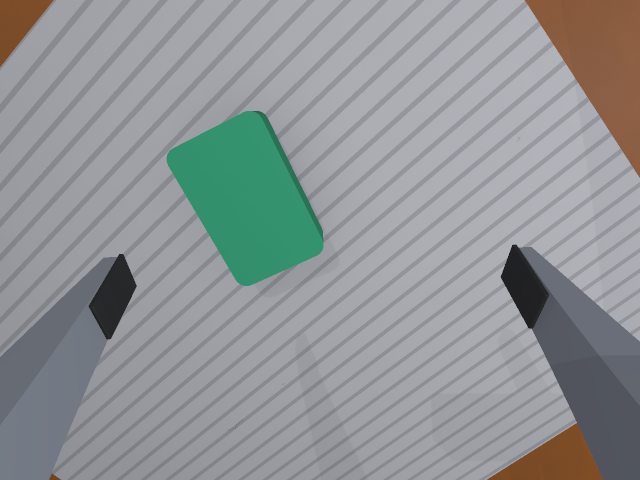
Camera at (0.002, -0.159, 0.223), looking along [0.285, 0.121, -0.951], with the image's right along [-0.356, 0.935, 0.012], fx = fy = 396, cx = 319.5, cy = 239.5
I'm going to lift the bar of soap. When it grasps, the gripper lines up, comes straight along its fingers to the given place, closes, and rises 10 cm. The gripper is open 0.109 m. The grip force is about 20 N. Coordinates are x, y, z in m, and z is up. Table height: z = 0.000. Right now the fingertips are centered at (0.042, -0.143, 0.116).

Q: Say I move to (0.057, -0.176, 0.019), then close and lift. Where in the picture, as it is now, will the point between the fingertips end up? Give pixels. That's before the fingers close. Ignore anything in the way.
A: (247, 201)

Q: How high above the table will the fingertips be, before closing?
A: 0.019 m

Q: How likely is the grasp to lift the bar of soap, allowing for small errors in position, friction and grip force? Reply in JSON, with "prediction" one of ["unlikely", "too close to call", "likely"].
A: {"prediction": "too close to call"}
